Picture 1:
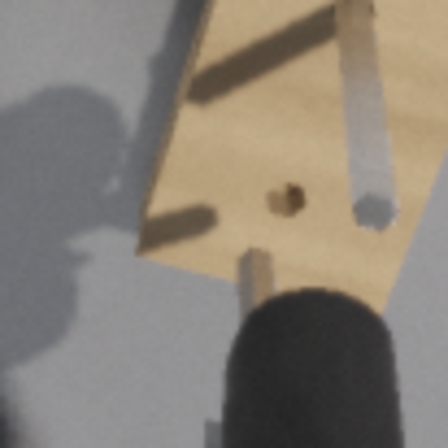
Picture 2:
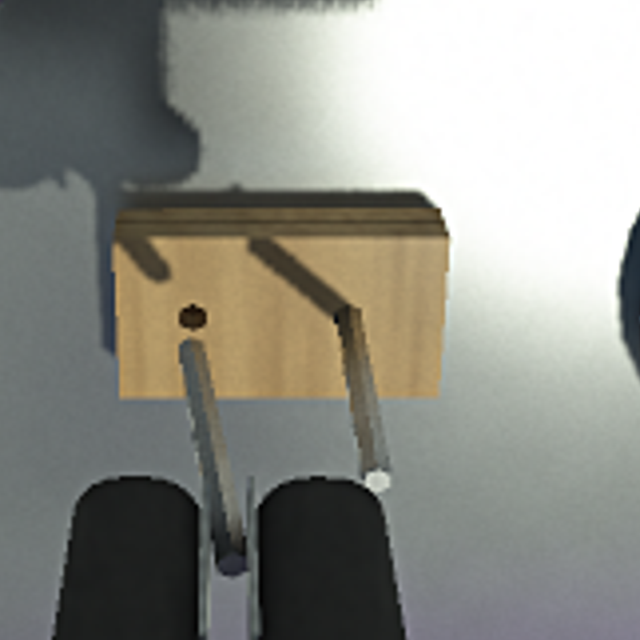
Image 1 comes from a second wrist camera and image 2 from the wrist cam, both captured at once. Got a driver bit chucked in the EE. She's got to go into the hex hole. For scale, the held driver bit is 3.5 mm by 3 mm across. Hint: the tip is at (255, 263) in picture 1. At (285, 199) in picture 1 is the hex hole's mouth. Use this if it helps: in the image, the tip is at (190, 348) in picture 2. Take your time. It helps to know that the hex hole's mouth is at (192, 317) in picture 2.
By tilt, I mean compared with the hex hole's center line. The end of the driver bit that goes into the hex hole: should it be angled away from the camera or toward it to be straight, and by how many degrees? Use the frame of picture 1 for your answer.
Toward the camera, 7°

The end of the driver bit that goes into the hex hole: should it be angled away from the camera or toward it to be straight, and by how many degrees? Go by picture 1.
Toward the camera, 7°

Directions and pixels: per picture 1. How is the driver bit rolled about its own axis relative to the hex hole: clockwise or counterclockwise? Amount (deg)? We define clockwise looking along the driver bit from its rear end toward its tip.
Can't tell exactly from this view: probably between 18° clockwise and 13° counterclockwise. I'd look again from closer, or from another side.
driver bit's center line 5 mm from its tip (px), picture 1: (258, 291)
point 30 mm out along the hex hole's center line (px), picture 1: (290, 416)
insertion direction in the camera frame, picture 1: [0.02, -0.39, 0.92]
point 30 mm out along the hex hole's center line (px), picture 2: (186, 468)
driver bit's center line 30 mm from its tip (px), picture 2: (224, 520)
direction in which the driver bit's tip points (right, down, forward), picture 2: [-0.11, -0.39, 0.92]
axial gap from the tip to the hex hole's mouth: 11.4 mm
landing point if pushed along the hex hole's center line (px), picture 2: (193, 298)
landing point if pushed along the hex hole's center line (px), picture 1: (256, 191)

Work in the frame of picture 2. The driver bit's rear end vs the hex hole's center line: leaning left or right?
right

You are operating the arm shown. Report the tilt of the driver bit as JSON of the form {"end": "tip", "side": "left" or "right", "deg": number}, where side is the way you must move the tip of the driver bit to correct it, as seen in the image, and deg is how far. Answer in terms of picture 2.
{"end": "tip", "side": "right", "deg": 8}
